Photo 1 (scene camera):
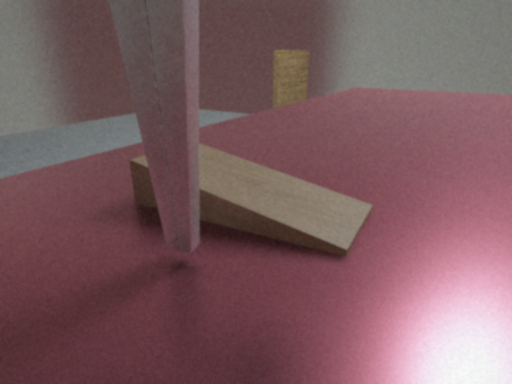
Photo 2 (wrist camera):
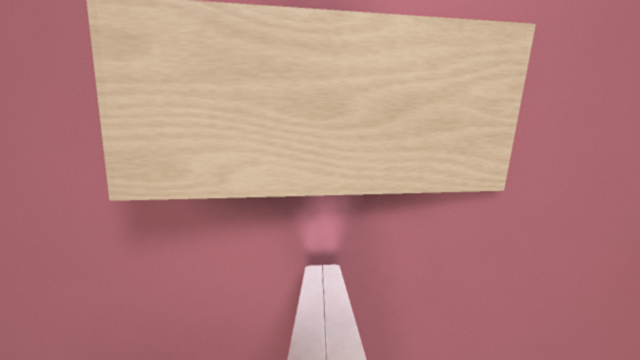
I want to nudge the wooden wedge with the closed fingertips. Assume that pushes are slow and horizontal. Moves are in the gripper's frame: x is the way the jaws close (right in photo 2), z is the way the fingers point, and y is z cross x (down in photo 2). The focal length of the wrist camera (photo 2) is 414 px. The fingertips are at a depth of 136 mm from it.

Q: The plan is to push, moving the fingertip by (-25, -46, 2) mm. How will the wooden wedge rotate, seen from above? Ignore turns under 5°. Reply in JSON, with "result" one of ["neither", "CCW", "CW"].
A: {"result": "CW"}
